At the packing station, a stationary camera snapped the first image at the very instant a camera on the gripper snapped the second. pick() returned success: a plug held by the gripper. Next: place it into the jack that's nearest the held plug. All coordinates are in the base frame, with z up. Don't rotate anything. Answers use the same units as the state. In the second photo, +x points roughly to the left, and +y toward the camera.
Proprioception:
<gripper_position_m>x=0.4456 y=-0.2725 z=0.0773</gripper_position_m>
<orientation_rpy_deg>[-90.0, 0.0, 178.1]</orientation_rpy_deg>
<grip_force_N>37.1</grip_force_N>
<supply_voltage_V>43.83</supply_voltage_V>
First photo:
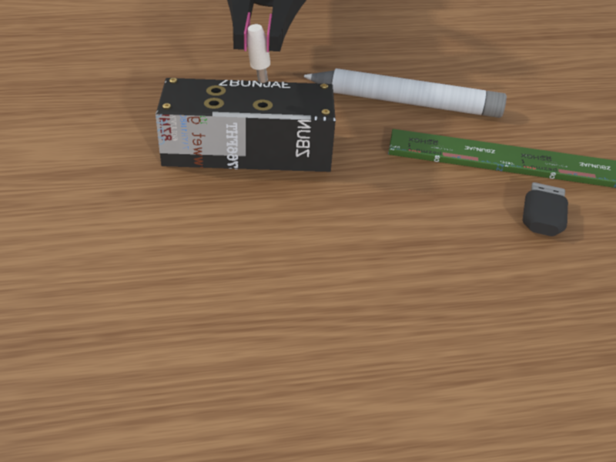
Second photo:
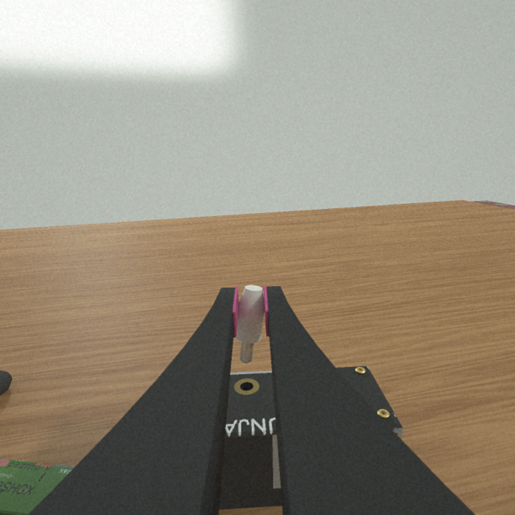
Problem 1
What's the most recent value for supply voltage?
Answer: 43.83 V
